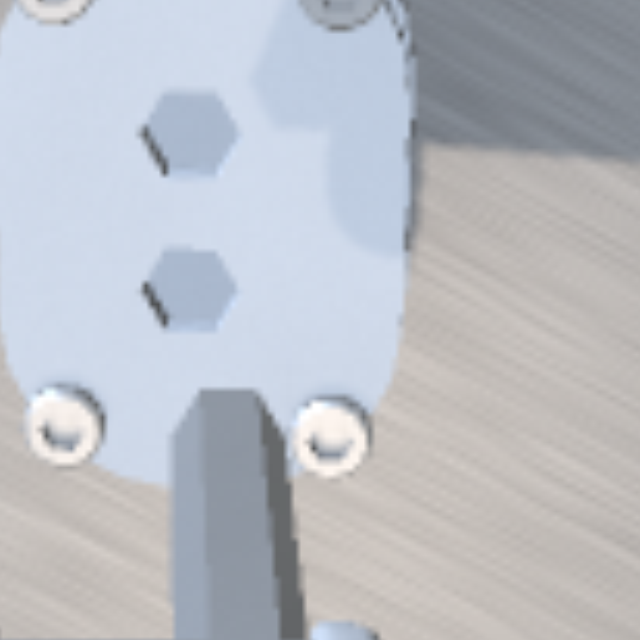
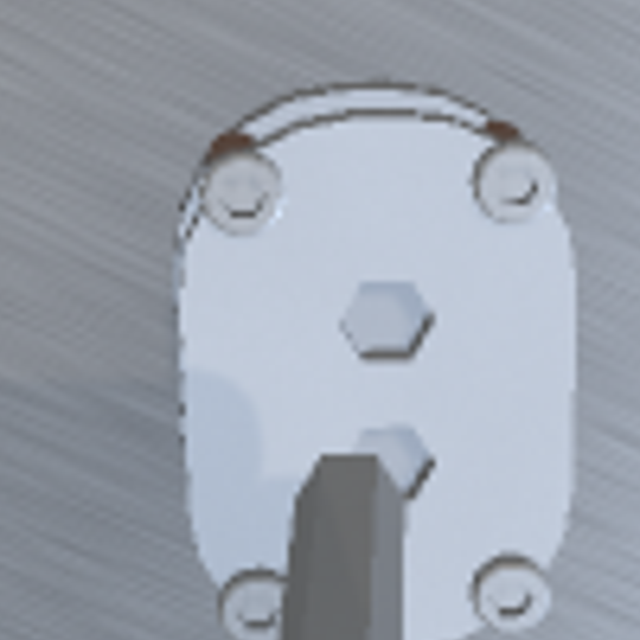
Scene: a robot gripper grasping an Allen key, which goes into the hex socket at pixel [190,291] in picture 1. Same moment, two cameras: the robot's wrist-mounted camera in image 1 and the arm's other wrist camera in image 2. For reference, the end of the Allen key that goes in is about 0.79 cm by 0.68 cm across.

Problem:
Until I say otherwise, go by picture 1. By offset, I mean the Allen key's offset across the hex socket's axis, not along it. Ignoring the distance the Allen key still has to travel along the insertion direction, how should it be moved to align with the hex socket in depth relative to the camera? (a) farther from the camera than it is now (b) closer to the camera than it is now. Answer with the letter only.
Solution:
a
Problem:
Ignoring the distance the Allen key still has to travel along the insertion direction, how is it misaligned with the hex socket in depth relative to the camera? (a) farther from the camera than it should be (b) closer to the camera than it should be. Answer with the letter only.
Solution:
b
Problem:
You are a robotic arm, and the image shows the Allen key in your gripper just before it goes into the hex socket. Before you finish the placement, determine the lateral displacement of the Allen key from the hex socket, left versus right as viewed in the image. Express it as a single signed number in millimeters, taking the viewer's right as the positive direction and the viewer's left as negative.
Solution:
+5.6 mm
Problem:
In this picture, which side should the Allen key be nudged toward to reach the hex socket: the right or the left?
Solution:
It should be nudged toward the left.
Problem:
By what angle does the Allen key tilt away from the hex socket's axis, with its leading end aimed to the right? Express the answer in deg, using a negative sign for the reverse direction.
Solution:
-7
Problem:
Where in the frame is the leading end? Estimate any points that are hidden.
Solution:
[227, 434]
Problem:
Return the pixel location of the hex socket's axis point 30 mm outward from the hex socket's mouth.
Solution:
[145, 429]
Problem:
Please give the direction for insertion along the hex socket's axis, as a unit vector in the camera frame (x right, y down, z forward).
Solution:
[0.13, -0.41, 0.90]
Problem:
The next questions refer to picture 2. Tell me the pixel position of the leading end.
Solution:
[350, 496]
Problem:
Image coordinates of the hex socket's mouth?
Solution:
[387, 321]
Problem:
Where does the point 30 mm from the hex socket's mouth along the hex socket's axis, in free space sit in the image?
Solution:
[429, 453]
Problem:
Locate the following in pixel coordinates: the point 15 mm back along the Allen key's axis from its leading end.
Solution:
[344, 583]
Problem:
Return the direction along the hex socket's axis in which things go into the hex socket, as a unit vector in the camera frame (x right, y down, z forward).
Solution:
[-0.10, -0.41, 0.91]
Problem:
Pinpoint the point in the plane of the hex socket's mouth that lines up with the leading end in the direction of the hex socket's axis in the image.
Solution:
[313, 341]
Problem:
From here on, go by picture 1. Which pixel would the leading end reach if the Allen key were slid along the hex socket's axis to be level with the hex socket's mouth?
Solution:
[266, 276]
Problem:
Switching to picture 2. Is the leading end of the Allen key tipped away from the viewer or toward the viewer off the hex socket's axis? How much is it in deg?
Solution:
2° away
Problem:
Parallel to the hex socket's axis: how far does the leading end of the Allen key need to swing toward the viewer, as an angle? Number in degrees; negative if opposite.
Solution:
2
